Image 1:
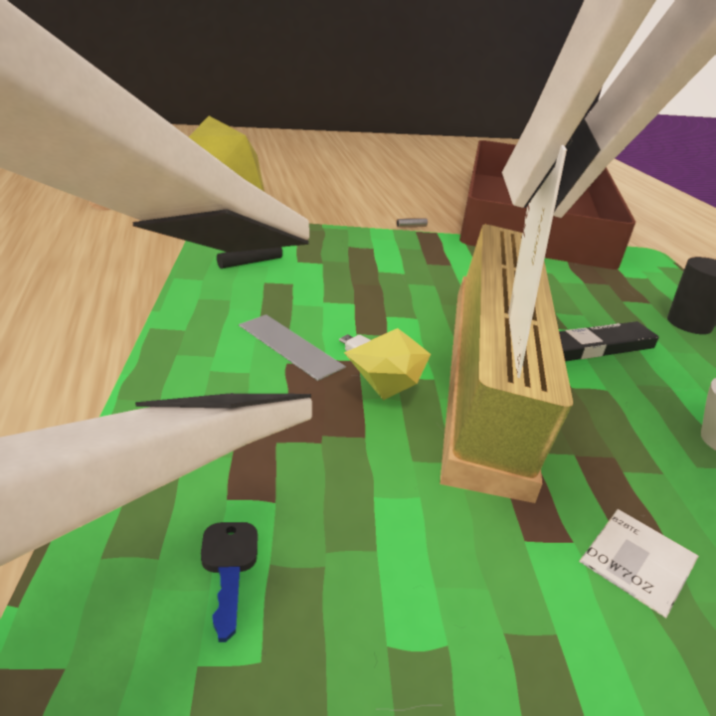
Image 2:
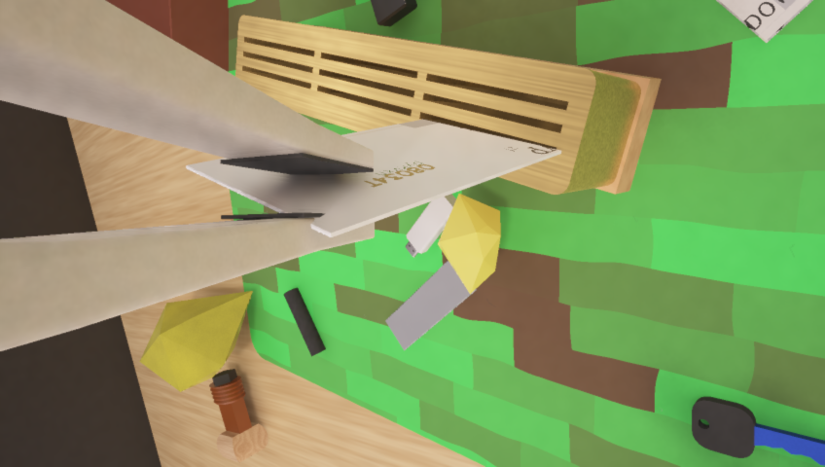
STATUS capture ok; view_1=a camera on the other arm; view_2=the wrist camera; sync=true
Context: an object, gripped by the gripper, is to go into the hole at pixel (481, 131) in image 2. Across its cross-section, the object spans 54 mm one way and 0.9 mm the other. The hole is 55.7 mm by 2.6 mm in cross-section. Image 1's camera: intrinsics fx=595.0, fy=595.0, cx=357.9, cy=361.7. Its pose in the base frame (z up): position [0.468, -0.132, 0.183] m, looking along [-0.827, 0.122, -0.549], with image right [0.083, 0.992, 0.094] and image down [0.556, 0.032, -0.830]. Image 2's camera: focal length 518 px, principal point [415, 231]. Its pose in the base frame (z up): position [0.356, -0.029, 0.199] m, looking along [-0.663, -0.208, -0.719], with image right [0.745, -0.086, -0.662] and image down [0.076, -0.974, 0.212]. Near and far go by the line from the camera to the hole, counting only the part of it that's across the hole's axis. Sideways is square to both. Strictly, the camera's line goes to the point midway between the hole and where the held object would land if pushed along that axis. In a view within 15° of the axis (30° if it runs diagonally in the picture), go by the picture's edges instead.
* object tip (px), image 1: [513, 343]
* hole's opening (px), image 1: [508, 347]
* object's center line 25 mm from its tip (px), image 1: [523, 290]
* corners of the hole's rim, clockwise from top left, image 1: [504, 317], [509, 318], [513, 383], [507, 382]
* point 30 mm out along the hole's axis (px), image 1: [532, 287]
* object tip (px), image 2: [485, 134]
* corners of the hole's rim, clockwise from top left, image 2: [420, 111], [556, 147], [554, 155], [419, 118]
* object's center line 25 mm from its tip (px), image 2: [435, 147]
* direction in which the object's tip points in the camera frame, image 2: [0.67, -0.28, 0.69]
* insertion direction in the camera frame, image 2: [0.65, -0.13, 0.75]
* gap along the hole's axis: 5 mm
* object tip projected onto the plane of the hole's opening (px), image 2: [494, 134]
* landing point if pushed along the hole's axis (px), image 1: [509, 353]
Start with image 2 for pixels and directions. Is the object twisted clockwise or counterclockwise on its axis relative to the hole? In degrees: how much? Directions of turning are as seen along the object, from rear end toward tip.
2° counterclockwise
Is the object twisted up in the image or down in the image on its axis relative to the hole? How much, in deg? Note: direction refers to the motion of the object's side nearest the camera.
2° up
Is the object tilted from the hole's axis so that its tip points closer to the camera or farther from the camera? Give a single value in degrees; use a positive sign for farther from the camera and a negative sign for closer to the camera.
-2
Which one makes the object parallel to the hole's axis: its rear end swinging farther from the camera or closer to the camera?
closer
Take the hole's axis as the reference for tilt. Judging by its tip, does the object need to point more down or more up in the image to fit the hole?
down
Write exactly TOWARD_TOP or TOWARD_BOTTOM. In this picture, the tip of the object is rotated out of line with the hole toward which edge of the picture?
TOWARD_TOP
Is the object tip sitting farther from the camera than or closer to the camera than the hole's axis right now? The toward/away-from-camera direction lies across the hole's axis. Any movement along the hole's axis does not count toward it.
closer
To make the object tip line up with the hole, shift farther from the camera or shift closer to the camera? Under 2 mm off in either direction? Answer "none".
farther
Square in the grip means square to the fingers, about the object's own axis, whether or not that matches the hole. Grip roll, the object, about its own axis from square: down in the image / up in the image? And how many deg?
19° down
